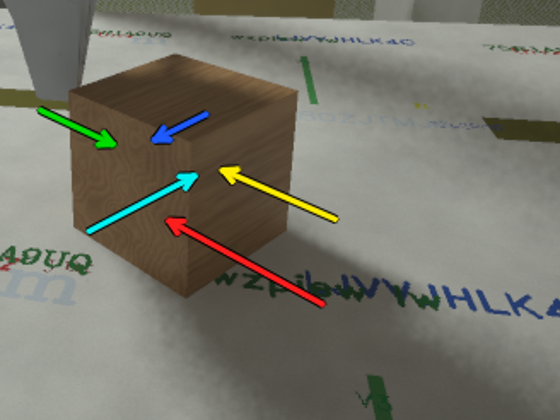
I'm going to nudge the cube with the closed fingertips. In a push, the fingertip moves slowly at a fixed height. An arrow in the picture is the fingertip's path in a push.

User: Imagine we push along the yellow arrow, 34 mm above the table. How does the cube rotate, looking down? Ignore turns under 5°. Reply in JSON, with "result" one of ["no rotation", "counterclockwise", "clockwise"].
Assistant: {"result": "no rotation"}
